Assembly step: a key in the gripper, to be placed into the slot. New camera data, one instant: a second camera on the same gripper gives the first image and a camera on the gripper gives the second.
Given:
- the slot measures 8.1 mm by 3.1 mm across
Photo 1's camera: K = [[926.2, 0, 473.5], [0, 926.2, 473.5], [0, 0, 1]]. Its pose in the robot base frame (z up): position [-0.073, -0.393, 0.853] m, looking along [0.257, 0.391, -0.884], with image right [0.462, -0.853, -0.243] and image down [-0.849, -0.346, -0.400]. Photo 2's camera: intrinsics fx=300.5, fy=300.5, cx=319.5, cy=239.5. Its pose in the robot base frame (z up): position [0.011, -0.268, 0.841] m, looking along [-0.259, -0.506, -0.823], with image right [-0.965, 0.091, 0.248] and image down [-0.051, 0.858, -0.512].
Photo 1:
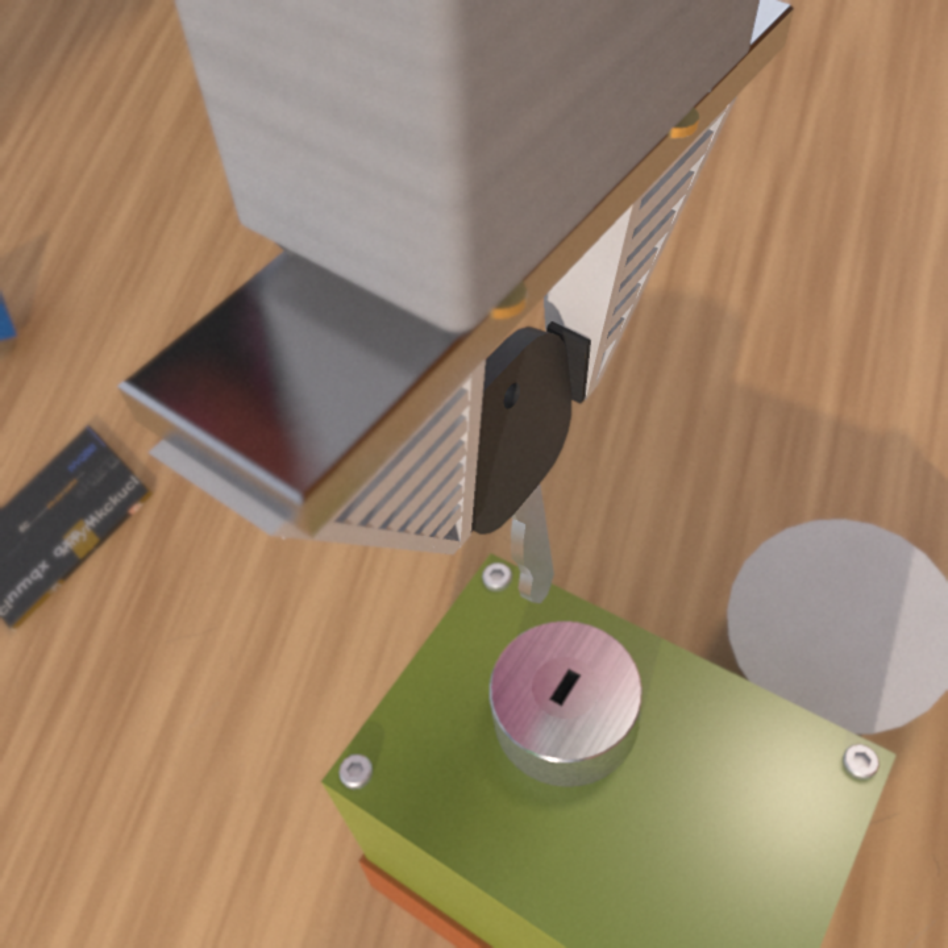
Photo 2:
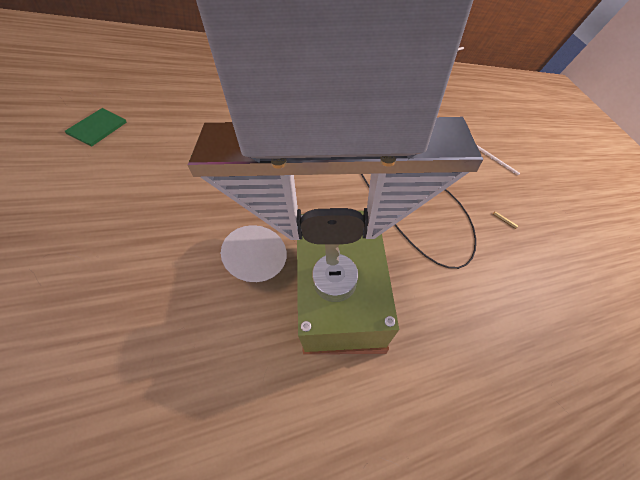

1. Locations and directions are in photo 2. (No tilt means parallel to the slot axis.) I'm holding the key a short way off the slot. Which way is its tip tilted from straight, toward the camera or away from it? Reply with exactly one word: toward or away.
away
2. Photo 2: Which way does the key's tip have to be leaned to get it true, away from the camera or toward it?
Toward
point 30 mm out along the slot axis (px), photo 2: (335, 252)
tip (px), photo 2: (332, 263)
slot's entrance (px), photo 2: (335, 273)
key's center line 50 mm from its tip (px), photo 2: (332, 220)
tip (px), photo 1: (538, 595)
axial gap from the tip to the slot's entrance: 28 mm
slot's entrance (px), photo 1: (565, 687)
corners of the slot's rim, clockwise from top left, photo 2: (329, 271), (340, 271), (341, 275), (329, 275)
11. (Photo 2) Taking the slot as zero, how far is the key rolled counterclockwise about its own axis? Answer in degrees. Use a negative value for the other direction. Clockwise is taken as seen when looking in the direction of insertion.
-3
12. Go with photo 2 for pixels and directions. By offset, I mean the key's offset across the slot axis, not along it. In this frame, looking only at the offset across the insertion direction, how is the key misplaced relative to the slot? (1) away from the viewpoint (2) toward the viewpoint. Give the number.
2
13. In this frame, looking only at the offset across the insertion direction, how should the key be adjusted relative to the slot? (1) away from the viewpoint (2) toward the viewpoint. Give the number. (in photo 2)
1
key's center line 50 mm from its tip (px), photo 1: (503, 400)
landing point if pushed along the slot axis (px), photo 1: (543, 665)
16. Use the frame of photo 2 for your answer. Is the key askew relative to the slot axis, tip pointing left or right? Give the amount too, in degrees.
0 degrees
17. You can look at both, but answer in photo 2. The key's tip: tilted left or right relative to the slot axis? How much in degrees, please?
0 degrees
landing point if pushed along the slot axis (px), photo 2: (333, 282)
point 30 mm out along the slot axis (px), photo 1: (562, 613)
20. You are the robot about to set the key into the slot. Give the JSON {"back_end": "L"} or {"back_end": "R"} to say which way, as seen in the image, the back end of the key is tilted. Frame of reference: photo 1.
{"back_end": "L"}
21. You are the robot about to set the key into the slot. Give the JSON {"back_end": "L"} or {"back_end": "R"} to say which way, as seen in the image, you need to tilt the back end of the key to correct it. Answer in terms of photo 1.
{"back_end": "R"}
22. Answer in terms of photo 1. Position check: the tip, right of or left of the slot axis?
left
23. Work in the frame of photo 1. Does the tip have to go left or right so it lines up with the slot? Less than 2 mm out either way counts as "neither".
right
